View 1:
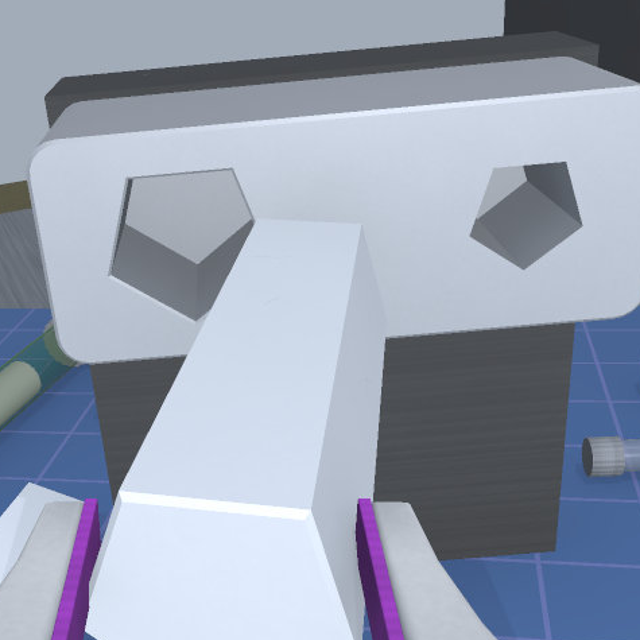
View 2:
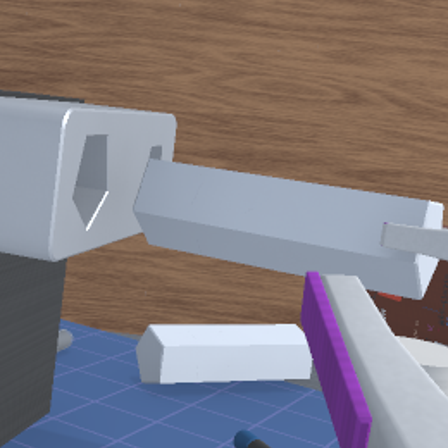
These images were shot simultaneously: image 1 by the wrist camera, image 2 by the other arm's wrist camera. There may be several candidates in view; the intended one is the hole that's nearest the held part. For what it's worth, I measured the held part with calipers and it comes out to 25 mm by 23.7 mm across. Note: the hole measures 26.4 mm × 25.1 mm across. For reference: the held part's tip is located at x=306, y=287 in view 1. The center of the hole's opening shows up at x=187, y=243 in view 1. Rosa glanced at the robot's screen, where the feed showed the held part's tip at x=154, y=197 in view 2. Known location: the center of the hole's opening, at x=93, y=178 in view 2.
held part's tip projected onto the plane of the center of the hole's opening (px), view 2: x=113, y=191
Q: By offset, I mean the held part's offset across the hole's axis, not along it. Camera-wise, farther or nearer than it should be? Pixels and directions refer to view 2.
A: Farther
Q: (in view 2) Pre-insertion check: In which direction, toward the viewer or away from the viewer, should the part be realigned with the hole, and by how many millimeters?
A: Toward the viewer, 18.5 mm
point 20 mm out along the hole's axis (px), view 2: x=165, y=188
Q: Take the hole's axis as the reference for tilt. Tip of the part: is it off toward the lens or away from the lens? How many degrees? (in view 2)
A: Away from the lens, 11°
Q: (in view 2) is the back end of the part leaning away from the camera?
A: no
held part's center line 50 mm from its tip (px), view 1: x=258, y=454
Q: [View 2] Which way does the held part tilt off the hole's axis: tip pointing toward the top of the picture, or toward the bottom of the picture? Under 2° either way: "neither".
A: neither
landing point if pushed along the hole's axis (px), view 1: x=299, y=261
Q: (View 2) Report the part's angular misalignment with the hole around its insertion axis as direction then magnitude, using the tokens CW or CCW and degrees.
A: CW 5
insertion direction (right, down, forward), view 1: [-0.02, -0.45, 0.89]
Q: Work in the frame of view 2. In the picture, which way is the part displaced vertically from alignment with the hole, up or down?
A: Down
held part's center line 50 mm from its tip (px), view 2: x=327, y=228
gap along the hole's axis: 12.2 mm
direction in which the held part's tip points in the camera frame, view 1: [0.18, -0.46, 0.87]
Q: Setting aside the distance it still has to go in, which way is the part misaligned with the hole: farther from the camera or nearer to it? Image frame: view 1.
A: Farther
